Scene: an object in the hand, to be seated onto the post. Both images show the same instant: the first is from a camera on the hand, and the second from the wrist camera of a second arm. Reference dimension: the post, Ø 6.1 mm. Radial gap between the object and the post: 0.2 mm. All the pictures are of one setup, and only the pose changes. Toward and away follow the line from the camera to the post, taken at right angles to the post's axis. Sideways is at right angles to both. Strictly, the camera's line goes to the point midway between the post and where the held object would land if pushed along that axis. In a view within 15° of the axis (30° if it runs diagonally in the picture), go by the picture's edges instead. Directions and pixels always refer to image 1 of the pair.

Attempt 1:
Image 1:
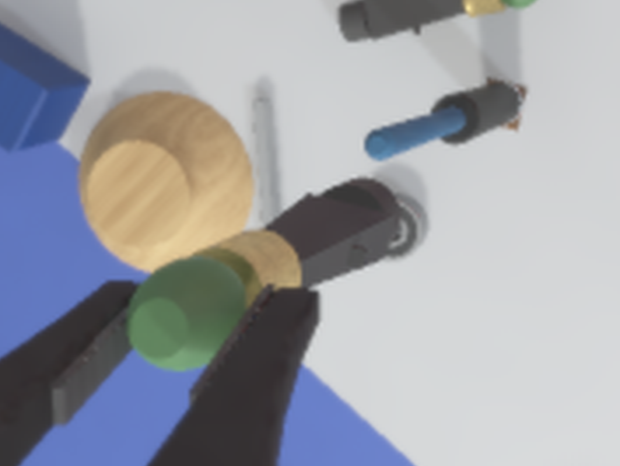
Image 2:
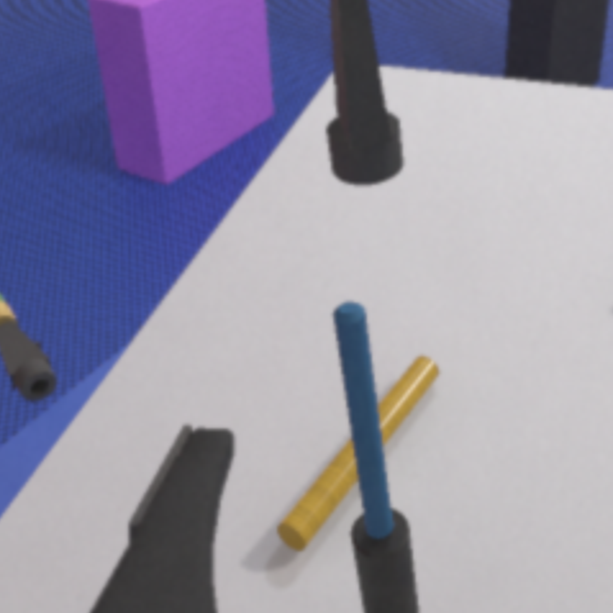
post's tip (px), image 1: x=377, y=145

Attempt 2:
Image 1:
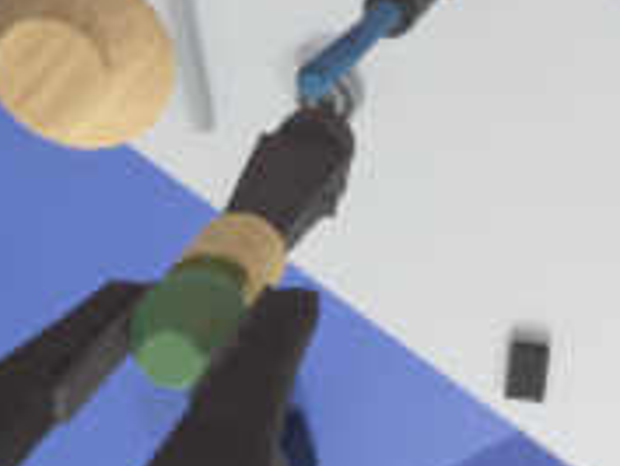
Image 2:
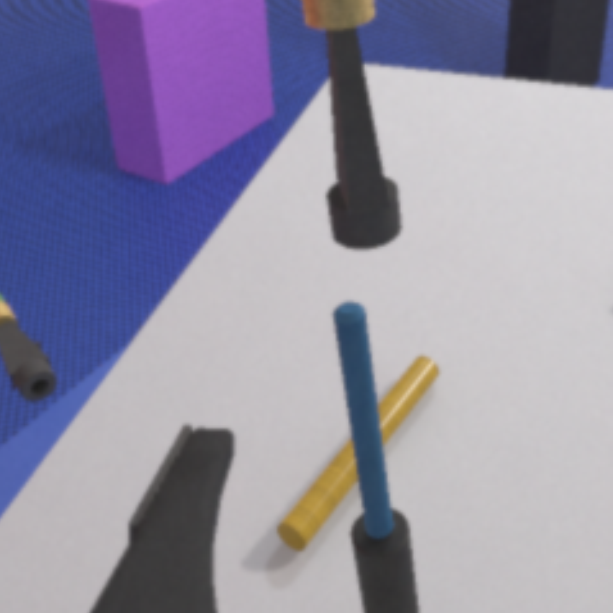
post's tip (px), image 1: x=310, y=82
